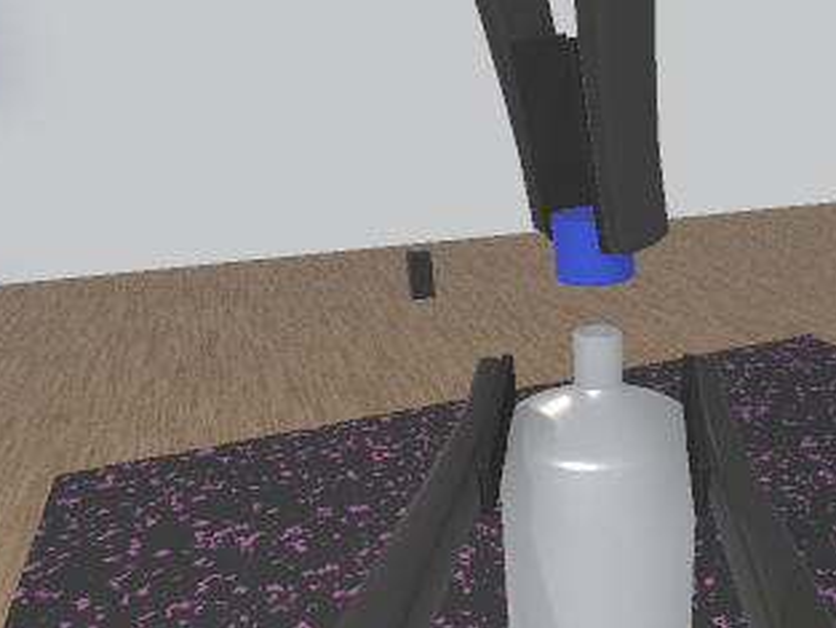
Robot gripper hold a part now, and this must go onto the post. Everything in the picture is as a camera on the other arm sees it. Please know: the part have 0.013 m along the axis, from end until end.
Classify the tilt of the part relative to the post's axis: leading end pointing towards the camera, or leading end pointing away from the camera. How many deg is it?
Away, 2°

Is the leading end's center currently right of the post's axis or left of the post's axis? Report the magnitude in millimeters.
0 mm

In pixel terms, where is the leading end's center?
(595, 275)

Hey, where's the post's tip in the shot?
(597, 331)

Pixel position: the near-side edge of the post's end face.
(597, 338)

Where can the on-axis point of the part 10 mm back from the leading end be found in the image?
(593, 228)

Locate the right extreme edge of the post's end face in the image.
(621, 331)

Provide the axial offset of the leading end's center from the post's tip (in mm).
12 mm

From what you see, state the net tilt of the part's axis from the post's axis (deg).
3°
